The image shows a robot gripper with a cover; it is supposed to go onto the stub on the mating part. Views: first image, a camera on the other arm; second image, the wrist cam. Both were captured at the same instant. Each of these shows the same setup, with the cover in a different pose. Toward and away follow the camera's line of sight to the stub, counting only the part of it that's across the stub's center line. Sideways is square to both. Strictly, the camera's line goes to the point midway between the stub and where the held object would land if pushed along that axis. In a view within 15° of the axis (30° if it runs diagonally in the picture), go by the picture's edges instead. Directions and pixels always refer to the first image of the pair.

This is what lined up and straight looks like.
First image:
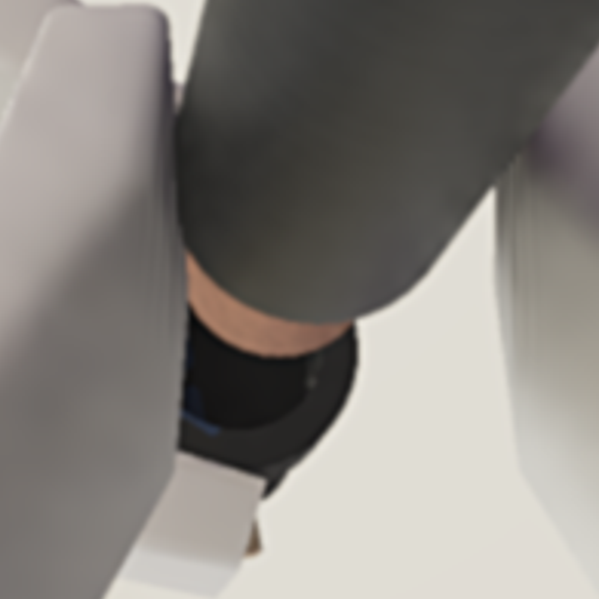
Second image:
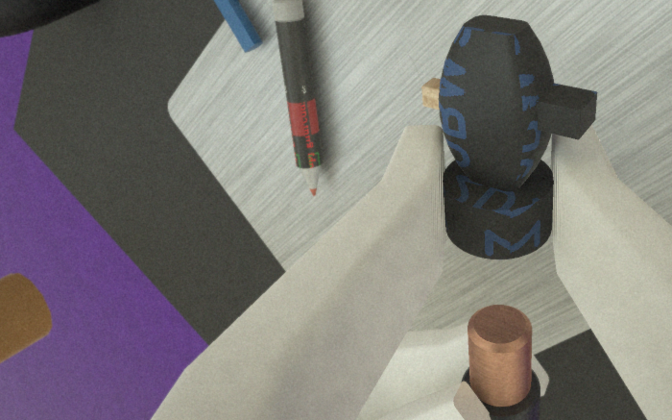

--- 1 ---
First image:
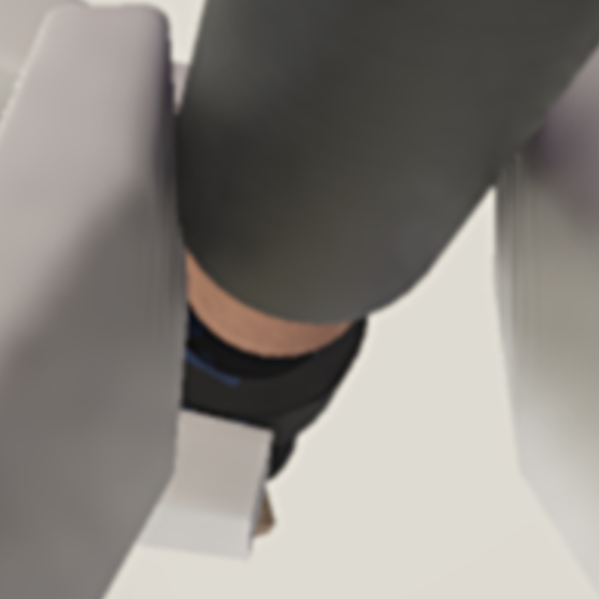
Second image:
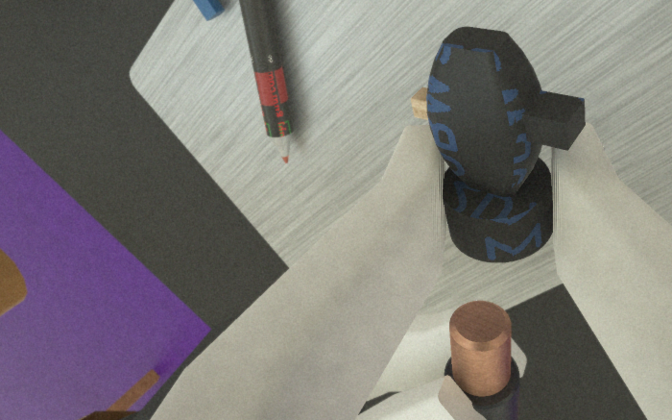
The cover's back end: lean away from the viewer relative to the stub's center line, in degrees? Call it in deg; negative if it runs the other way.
-6

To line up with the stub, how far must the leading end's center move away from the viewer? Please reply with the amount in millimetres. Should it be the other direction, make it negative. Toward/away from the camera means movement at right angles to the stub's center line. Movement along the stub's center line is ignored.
-5

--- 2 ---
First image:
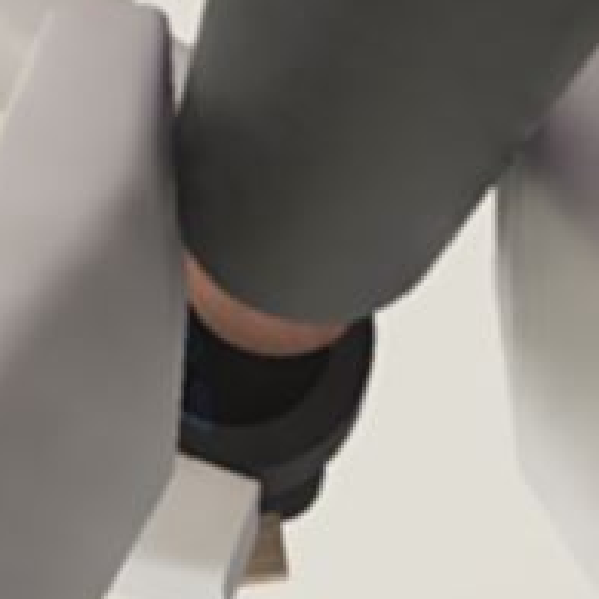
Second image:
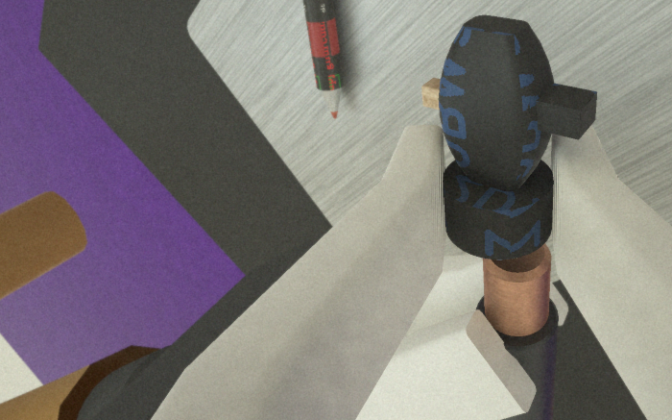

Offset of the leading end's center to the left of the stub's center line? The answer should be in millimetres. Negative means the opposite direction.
0

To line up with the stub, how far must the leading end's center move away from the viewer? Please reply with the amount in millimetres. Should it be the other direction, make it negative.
4
